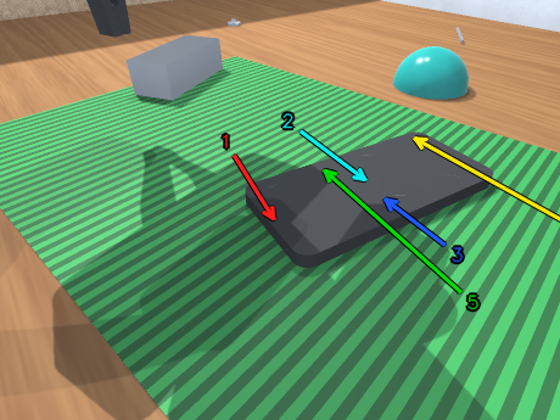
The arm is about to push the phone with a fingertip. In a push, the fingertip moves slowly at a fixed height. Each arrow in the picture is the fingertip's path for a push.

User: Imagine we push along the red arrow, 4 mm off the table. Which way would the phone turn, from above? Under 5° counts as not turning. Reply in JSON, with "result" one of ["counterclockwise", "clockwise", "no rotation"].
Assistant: {"result": "counterclockwise"}

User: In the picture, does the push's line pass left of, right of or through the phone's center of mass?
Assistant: Left of it

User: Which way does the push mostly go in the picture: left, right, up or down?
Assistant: down

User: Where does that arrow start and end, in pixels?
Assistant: From (234, 156) to (273, 218)
